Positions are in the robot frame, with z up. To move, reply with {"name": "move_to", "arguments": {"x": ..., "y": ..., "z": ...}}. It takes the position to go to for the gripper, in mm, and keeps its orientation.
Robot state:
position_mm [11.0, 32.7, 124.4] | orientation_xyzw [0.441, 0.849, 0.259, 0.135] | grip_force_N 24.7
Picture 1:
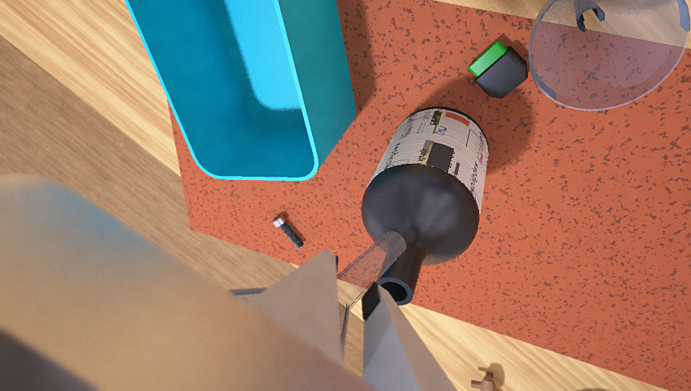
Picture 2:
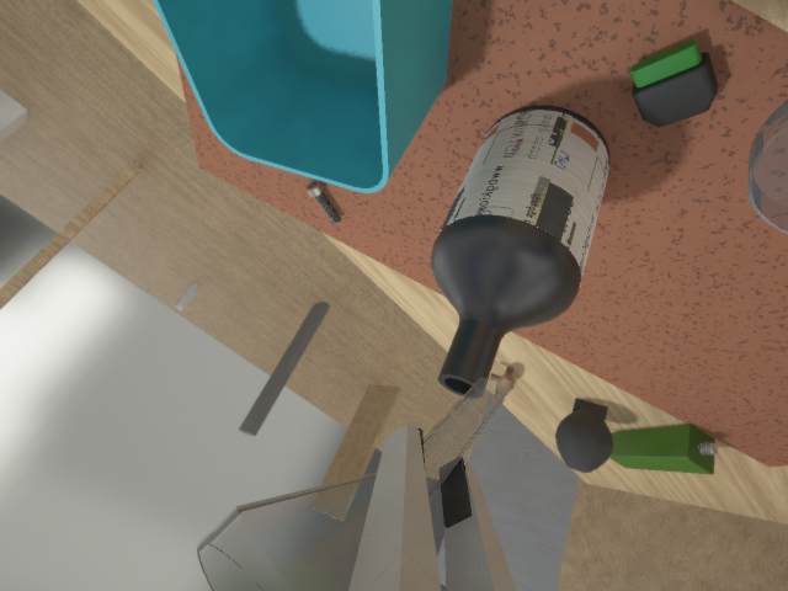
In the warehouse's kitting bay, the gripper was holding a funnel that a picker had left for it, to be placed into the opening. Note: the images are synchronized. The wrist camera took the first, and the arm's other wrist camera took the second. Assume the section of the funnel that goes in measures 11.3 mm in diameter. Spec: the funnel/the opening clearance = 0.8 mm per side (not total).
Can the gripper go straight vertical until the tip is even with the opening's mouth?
{"name": "move_to", "arguments": {"x": 11.0, "y": 32.7, "z": 110.5}}
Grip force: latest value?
24.7 N
